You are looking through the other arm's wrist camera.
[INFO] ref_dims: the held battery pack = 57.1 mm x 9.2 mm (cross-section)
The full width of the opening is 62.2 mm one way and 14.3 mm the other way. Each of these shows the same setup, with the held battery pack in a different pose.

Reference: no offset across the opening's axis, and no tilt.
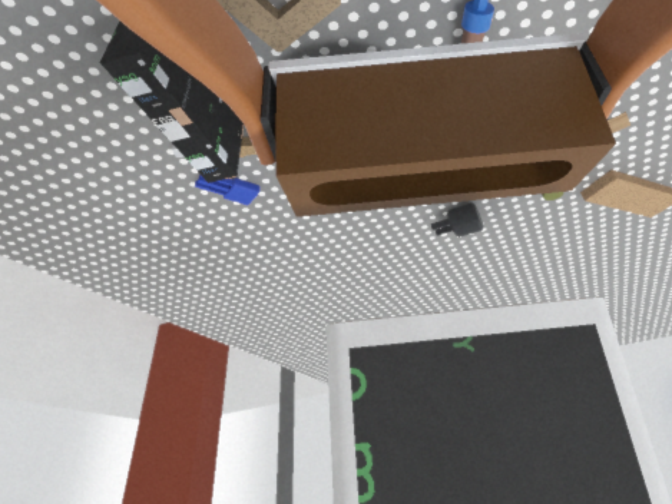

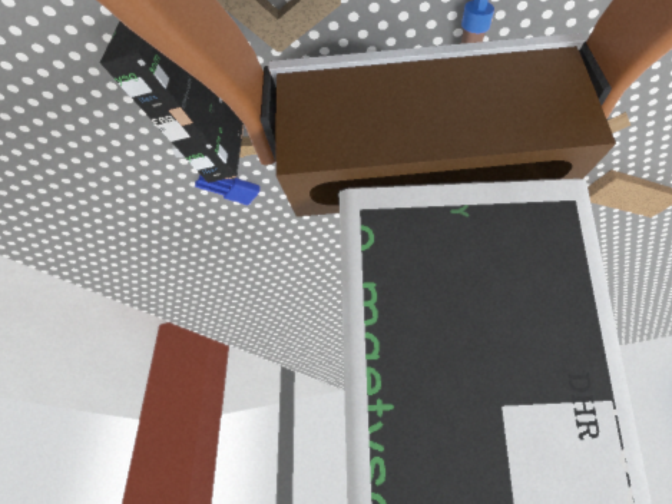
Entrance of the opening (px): (440,184)
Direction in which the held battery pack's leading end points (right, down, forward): [-0.04, -0.95, 0.30]
